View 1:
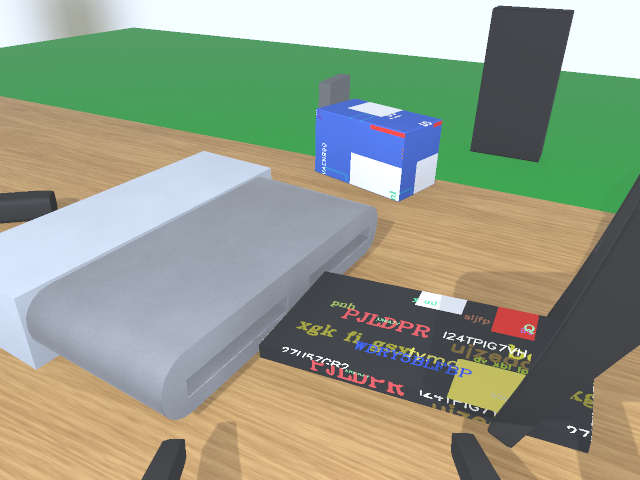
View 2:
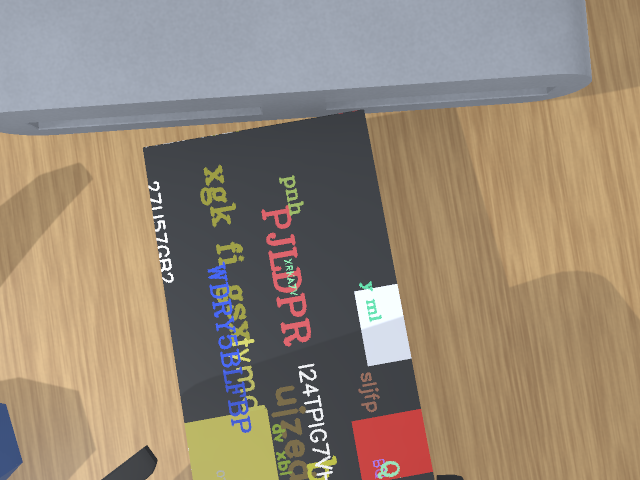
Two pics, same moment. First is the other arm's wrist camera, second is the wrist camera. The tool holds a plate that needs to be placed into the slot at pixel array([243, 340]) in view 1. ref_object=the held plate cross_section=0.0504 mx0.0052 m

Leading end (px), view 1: (295, 310)
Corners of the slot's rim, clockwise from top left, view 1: (186, 380), (288, 294), (288, 309), (189, 397)
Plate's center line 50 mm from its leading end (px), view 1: (430, 342)
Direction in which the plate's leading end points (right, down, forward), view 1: [-0.90, -0.16, 0.40]
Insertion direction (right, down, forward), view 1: [-0.85, -0.26, 0.45]
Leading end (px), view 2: (254, 131)
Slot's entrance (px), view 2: (146, 118)
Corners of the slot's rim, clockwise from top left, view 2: (25, 123), (259, 107), (262, 114), (38, 129)
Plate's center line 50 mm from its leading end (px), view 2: (292, 349)
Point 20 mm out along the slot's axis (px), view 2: (152, 206)
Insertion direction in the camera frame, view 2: [-0.07, -1.00, 0.04]
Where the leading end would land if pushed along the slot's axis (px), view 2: (253, 111)
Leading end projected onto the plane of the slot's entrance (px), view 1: (285, 306)

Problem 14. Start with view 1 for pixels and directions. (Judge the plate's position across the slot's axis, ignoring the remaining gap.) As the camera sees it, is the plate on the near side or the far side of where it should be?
the far side

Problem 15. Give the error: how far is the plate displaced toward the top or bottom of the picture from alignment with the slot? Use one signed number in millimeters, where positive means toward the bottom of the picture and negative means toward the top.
-17 mm

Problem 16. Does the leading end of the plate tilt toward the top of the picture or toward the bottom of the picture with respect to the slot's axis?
Down

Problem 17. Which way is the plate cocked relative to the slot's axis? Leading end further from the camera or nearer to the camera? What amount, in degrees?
Nearer, 1°
